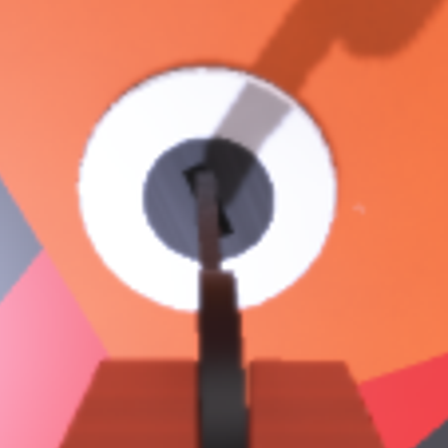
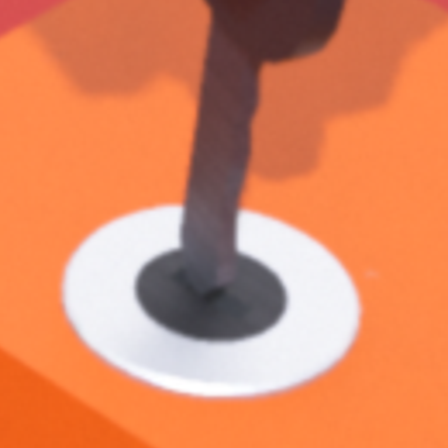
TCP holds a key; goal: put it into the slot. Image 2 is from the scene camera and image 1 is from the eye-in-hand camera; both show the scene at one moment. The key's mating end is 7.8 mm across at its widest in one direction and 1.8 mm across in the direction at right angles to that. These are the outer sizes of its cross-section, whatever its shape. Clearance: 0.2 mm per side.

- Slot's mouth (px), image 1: [208, 202]
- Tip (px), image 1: [205, 195]
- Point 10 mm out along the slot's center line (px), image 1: [209, 251]
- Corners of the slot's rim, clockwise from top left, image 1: [181, 170], [202, 162], [234, 232], [214, 240]
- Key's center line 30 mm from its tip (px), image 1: [215, 367]
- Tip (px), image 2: [203, 286]
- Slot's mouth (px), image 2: [210, 293]
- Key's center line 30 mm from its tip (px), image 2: [245, 9]
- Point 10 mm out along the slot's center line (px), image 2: [222, 205]
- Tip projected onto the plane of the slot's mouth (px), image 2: [202, 288]
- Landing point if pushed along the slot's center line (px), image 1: [205, 194]
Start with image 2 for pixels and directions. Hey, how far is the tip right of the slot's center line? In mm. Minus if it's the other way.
-0.8
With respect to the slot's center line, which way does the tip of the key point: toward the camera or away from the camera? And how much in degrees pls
Toward, 1°
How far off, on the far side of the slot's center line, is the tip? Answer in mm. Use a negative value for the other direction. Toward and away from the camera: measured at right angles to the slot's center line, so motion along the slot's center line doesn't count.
0.6
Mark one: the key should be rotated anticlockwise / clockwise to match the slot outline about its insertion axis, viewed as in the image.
anticlockwise
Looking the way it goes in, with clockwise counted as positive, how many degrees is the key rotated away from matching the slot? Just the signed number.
+23
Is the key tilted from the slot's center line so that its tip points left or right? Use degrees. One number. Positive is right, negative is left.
-1
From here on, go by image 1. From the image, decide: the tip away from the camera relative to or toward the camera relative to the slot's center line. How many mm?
Toward, 0.9 mm
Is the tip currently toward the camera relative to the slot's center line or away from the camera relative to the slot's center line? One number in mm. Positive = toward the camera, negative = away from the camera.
0.9
